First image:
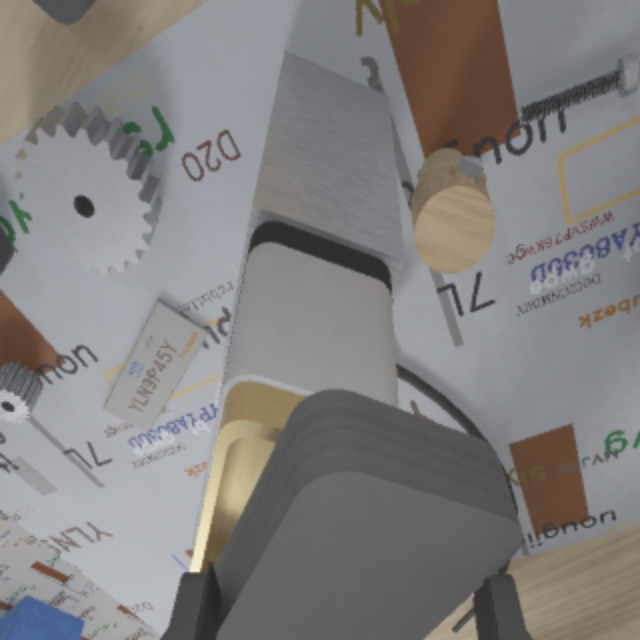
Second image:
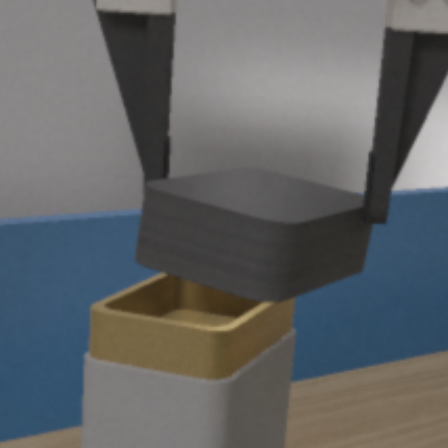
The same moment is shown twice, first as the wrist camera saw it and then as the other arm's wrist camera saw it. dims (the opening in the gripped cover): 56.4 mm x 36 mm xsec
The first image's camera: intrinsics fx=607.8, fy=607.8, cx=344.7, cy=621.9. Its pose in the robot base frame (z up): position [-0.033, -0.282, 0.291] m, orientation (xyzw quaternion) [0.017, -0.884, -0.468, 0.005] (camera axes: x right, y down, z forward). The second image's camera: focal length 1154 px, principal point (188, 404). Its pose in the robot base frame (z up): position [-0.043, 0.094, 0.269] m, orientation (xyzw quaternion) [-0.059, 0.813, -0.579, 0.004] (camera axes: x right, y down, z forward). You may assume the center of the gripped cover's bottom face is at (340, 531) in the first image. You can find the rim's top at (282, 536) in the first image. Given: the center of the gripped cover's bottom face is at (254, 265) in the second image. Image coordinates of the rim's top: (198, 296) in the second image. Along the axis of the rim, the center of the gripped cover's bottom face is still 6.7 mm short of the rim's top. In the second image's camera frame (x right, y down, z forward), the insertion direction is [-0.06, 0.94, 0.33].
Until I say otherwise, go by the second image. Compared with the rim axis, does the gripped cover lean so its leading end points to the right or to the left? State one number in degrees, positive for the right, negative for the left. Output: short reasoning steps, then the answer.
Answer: Leading end at (254, 265)
10 mm back along its center line: (261, 226)
If it were straight, that would be at (257, 225)
The difference has a component of 4.0 px to the right
At about 4.04 px/mm, that's 4.0 / 4.04 = 1.0 mm
Its rear end leans asin(1.0 / 10) = 6° that way, so its leading end points to the left
Answer: -6
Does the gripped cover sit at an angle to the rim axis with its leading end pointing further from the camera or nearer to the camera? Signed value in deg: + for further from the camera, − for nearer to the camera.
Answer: +2
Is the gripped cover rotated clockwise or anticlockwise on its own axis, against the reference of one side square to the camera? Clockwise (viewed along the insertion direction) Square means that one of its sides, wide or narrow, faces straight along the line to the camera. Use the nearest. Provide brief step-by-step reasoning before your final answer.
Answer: Across its leading end, its midline runs from (186, 244) to (326, 286)
Square to the camera, that would run from (175, 250) to (332, 279)
So it's rolled about 25° clockwise
Answer: Clockwise
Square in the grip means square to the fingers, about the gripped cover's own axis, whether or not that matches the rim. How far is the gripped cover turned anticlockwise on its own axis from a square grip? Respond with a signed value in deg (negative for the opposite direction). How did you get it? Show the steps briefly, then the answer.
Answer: Across its leading end, its midline runs from (186, 244) to (326, 286)
Square in the fingers, that would run from (175, 251) to (332, 278)
So it's rolled about 26° clockwise
Answer: -26
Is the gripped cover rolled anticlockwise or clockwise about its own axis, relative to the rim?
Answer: Clockwise
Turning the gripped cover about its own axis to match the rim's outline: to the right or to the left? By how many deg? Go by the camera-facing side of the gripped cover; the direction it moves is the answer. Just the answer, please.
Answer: 8° right
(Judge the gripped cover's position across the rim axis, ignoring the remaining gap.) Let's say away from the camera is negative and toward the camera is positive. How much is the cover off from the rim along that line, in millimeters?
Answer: -9.0 mm
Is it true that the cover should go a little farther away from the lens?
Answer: No
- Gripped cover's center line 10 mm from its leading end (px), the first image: (345, 570)
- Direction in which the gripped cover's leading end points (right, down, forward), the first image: [-0.09, -0.84, 0.54]
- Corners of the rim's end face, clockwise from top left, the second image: (82, 308), (177, 265), (301, 284), (225, 333)
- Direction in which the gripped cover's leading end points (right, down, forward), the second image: [-0.16, 0.92, 0.36]
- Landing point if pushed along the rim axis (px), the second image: (251, 291)
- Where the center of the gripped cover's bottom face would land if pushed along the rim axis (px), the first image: (340, 506)
